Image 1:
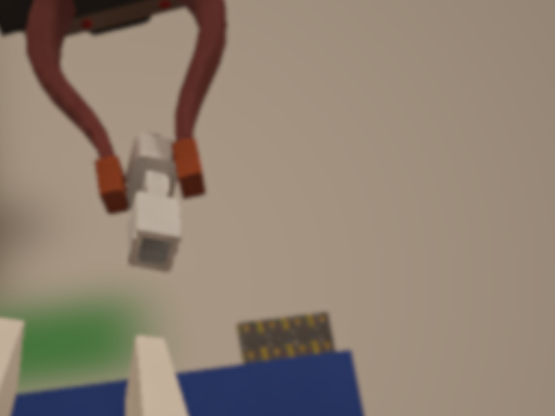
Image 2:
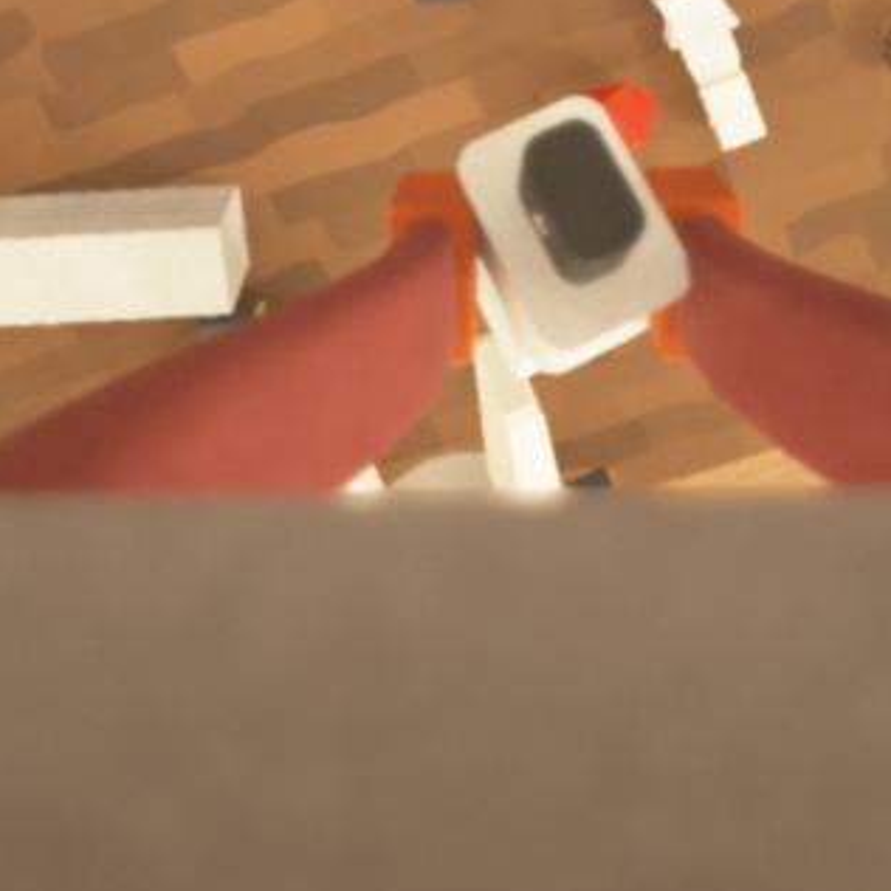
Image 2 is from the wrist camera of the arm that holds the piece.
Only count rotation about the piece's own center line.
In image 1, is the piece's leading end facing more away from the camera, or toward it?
Toward
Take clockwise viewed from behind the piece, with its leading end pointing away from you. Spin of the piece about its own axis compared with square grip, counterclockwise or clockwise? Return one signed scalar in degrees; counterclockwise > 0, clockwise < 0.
26
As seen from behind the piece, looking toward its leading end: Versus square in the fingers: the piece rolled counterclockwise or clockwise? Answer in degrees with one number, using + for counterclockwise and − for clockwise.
26
